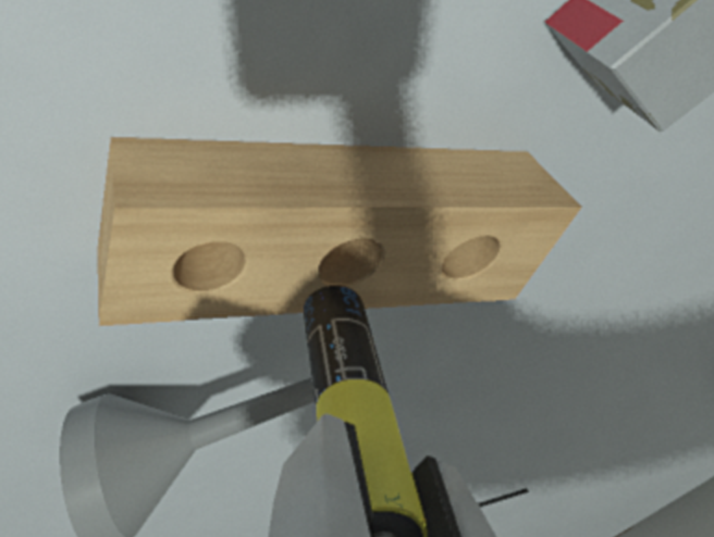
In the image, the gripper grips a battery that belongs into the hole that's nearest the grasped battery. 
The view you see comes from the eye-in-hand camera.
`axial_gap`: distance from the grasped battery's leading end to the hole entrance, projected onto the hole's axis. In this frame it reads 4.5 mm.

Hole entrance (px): (351, 263)
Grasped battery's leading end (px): (333, 308)
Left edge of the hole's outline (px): (320, 276)
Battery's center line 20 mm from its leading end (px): (347, 378)
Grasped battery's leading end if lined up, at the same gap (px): (358, 279)
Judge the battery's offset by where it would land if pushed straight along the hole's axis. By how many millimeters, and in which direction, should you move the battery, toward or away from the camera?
7.0 mm toward the camera
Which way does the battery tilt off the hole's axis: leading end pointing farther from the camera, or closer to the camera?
Farther
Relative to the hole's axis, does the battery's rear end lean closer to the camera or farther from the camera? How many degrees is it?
18° closer
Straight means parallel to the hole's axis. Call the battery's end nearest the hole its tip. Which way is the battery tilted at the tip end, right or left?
Right
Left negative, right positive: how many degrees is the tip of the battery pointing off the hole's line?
7°
